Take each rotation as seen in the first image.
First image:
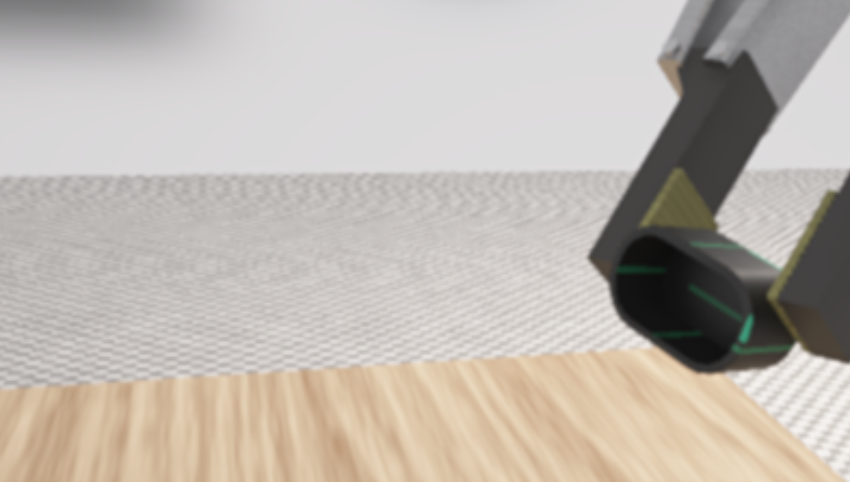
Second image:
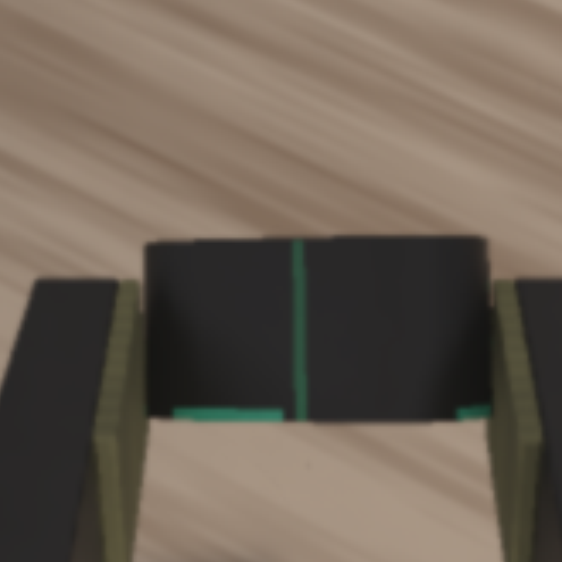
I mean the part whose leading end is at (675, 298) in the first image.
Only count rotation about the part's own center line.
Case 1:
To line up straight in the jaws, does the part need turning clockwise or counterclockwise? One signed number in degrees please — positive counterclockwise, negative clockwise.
17
